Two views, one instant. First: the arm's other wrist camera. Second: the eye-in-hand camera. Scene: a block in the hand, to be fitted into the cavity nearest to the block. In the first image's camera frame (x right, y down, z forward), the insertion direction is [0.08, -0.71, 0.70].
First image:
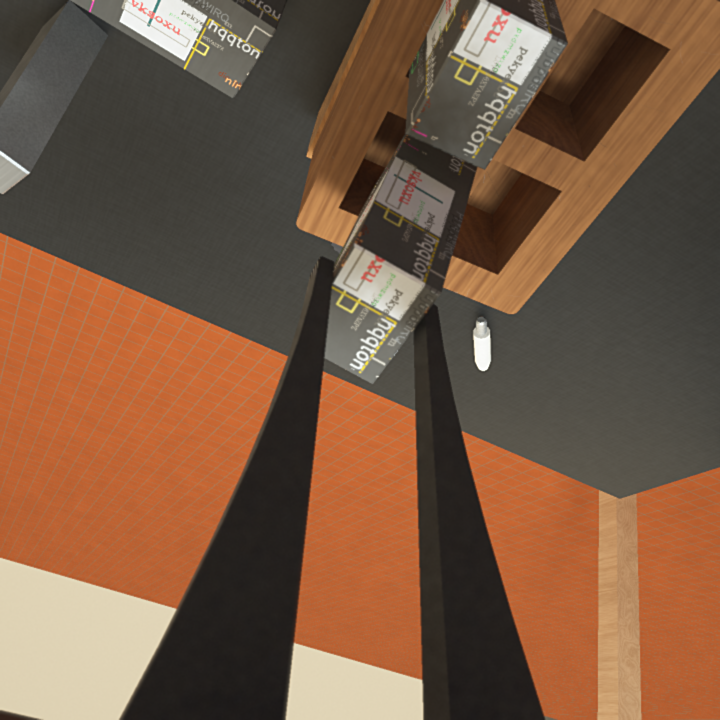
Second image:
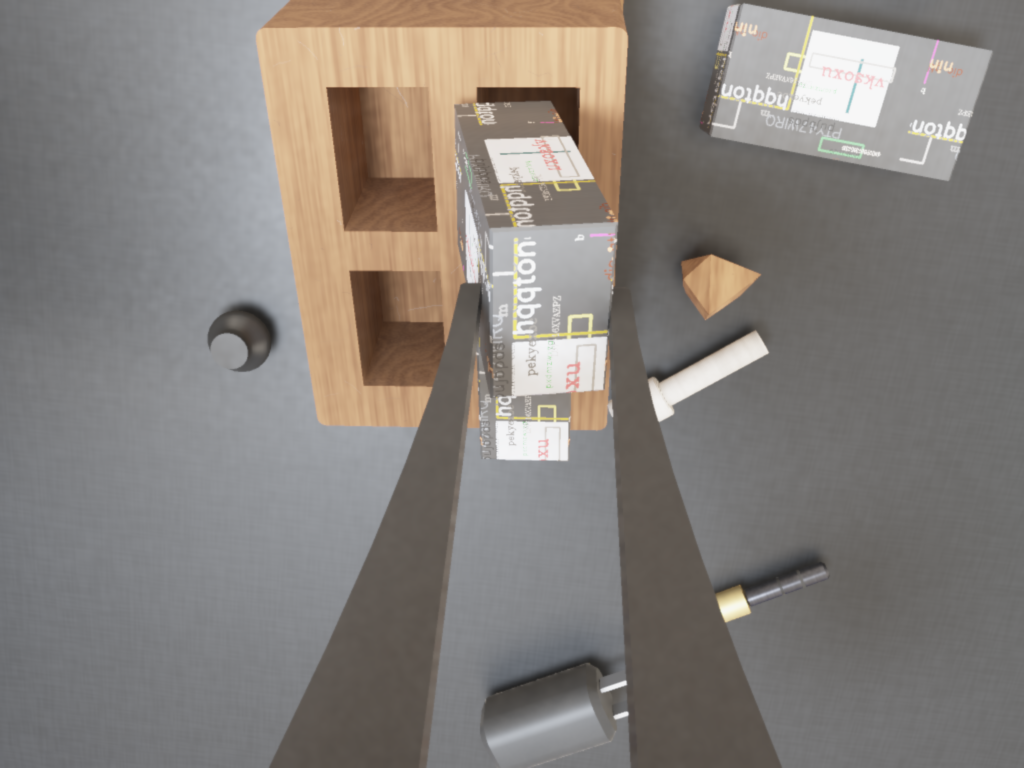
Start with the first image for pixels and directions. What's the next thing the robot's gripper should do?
Swing the block's back end 10° right and 4° away from the camera, pivoting on its tip. Shift the block 6.5 mm left and 0.8 mm toward the camera. Then slide it straight in.
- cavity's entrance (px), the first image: (397, 177)
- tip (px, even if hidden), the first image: (418, 184)
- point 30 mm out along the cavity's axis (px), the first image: (392, 235)
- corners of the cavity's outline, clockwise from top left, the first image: (387, 110), (461, 144), (405, 236), (338, 208)
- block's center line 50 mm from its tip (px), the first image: (381, 276)
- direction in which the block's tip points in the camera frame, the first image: [0.25, -0.64, 0.73]
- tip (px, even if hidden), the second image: (502, 174)
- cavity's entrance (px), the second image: (528, 163)
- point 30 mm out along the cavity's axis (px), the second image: (523, 215)
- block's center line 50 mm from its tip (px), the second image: (534, 268)
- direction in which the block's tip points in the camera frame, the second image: [-0.14, -0.56, 0.82]
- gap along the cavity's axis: 2.3 mm
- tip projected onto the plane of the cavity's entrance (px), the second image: (502, 170)
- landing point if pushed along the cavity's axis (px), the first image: (418, 180)
